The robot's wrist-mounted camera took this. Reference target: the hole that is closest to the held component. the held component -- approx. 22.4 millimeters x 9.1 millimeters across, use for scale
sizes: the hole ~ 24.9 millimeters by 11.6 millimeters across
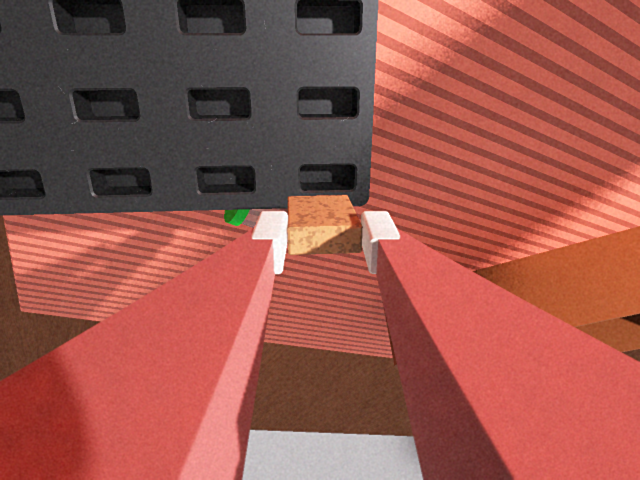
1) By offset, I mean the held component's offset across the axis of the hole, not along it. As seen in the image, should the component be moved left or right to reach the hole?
Right

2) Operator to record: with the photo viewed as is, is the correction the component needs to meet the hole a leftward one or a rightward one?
Rightward

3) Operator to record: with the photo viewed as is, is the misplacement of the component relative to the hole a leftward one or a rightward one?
Leftward
